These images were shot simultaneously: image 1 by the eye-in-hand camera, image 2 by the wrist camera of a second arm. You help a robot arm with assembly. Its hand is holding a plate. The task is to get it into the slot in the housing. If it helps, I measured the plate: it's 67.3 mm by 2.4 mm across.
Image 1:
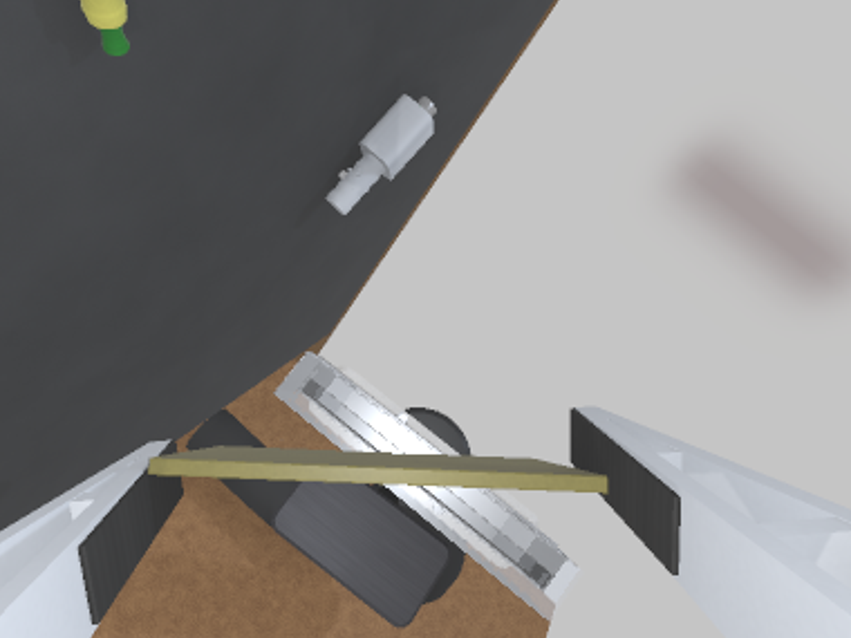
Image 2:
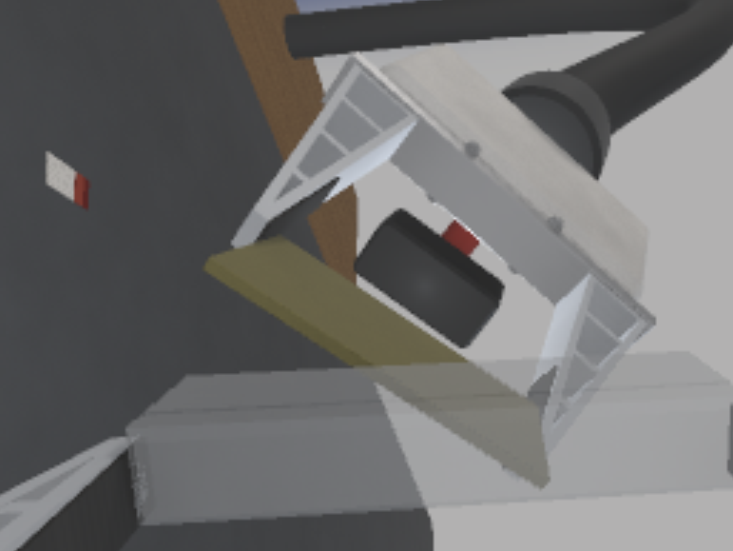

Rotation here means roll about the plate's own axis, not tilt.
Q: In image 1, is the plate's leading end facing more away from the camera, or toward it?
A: away
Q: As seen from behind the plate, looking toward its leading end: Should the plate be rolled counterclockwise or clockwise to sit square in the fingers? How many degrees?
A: counterclockwise, 7 degrees
